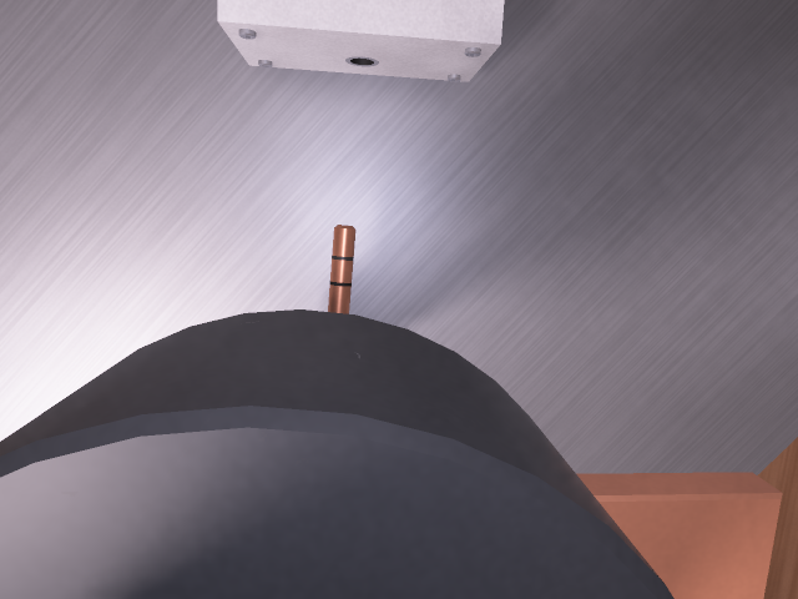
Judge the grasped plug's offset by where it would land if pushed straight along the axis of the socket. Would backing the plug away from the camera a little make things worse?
Yes
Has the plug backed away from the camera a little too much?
Yes
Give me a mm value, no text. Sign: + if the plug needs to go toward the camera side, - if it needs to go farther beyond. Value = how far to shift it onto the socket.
1.9
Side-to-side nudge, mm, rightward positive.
3.1 mm
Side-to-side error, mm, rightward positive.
-3.1 mm
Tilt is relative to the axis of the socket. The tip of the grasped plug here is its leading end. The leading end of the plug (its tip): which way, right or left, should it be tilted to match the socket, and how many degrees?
Left, 2°
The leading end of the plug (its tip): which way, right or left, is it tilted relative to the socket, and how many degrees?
Right, 2°
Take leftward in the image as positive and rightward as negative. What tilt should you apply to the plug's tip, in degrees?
2°
